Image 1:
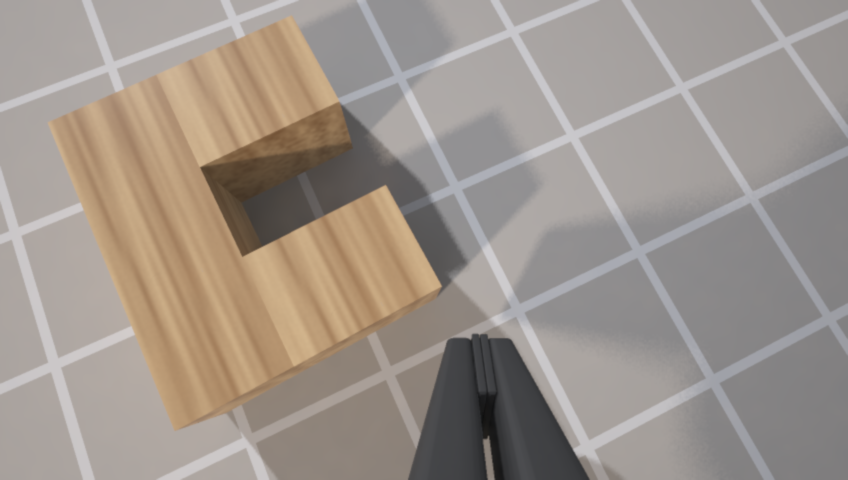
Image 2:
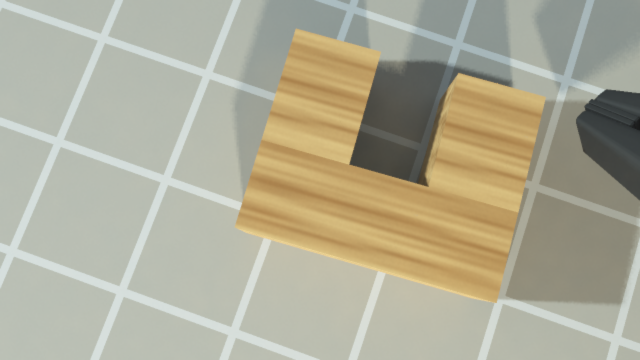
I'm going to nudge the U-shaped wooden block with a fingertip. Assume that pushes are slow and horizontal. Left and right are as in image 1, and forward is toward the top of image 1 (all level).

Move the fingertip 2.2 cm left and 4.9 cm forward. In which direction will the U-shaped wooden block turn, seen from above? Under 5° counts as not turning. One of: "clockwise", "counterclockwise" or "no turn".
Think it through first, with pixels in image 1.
The push goes from (476, 357) to (380, 149).
In image 1, it goes mostly up.
The center of mass is at (247, 223). Projected to the push's height, it's at (239, 217).
The push's line passes right of the center of mass.
Pushing up, right of the center of mass, turns it counterclockwise.
Answer: counterclockwise
